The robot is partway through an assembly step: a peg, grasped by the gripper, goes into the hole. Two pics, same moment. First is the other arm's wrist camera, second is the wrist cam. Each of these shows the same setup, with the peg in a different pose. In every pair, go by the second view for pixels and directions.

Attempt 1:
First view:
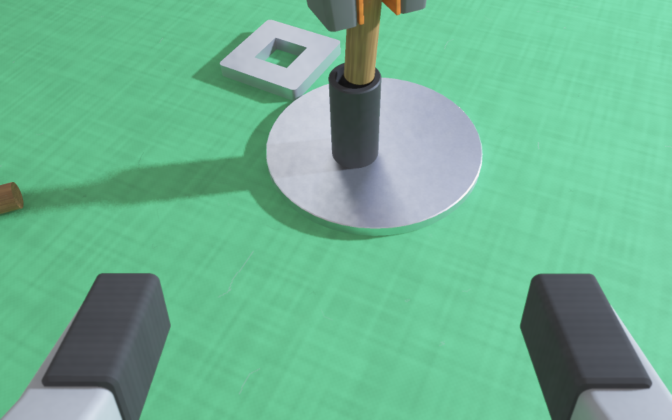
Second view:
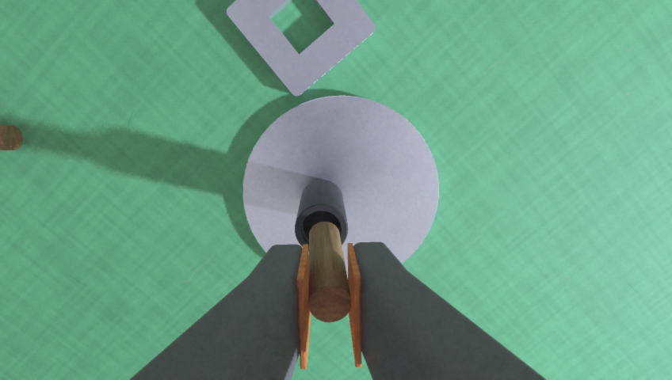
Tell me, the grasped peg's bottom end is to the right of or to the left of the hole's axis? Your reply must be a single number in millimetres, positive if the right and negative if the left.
0.8

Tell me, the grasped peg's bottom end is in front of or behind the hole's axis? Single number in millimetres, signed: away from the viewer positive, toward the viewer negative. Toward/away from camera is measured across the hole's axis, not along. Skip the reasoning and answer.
1.3

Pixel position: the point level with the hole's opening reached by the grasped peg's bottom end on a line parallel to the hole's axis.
(324, 234)

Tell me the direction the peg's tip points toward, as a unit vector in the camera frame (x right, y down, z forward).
[-0.06, -0.30, 0.95]

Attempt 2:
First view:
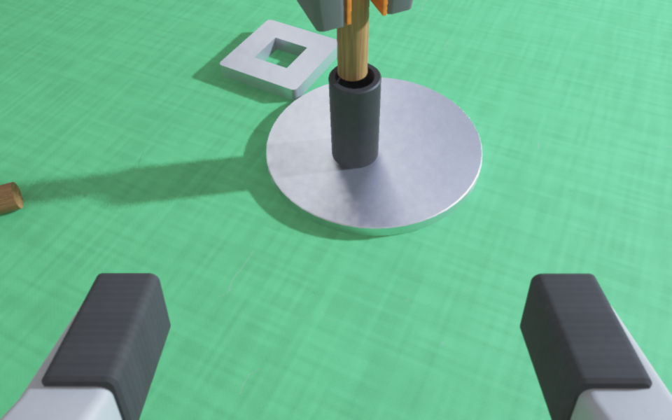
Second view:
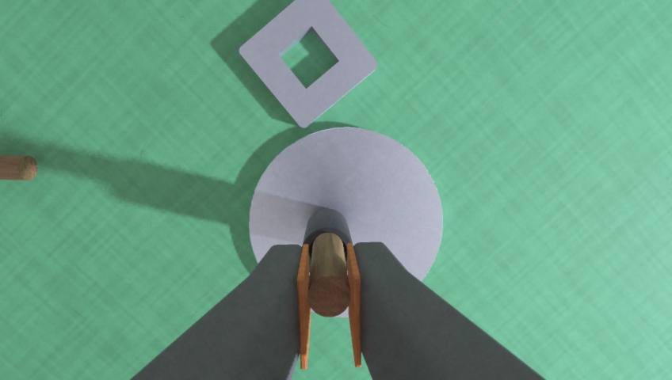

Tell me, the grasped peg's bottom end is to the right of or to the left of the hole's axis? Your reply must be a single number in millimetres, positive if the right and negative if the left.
0.1

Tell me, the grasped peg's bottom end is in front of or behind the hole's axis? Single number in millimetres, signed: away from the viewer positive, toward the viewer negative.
-2.0

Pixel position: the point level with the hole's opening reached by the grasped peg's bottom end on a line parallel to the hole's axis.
(328, 247)

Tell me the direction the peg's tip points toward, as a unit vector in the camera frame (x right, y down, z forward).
[-0.03, -0.14, 0.99]

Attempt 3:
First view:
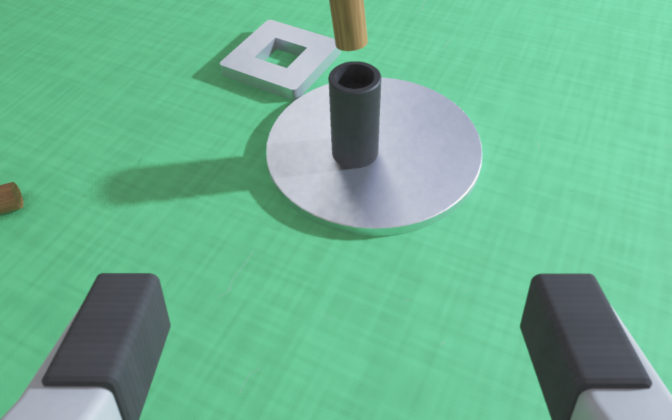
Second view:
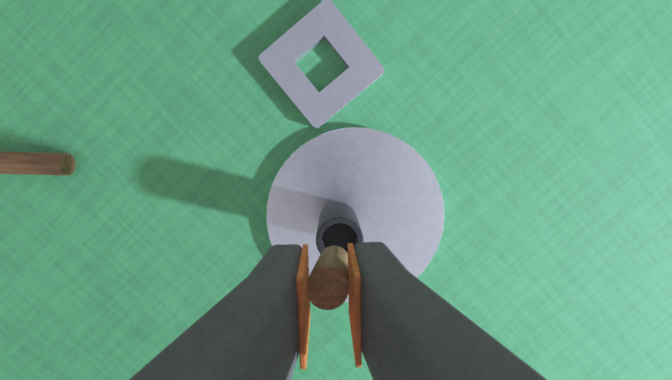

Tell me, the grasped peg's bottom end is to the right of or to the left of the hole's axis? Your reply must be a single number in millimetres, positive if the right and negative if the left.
-2.1

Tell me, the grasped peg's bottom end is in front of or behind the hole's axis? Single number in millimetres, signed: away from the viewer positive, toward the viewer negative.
2.3

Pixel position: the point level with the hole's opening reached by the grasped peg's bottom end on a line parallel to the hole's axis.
(333, 247)

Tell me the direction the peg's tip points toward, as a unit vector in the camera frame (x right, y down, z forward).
[0.04, 0.03, 1.00]

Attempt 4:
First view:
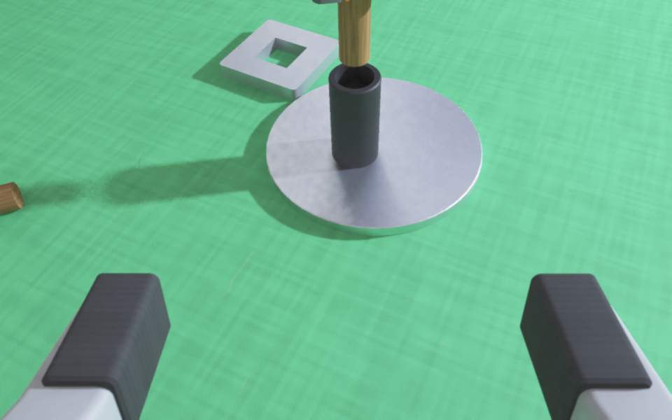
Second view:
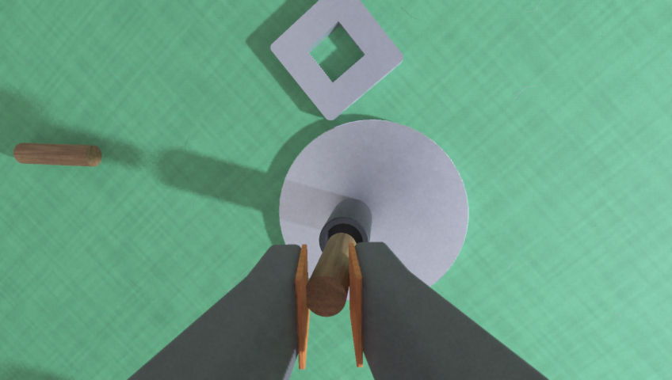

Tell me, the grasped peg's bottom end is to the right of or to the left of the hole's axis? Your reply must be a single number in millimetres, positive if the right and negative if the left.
-0.1

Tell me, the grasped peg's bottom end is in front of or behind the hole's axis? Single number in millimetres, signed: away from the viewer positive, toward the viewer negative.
-0.2

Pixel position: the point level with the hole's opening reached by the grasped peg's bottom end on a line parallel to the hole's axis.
(343, 241)

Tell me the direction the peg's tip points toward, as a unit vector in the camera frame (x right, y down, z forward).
[0.12, -0.14, 0.98]
